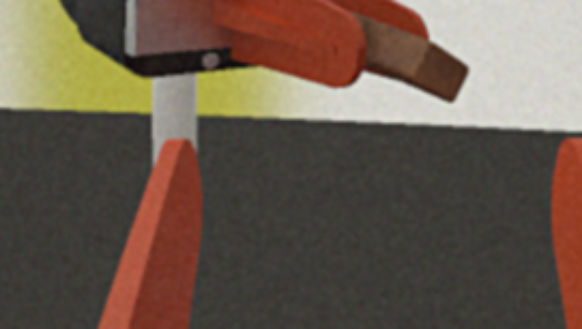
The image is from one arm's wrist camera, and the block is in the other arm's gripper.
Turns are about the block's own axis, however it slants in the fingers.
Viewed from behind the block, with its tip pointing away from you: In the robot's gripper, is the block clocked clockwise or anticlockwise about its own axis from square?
Anticlockwise

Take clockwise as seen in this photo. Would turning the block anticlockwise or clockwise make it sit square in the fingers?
Anticlockwise
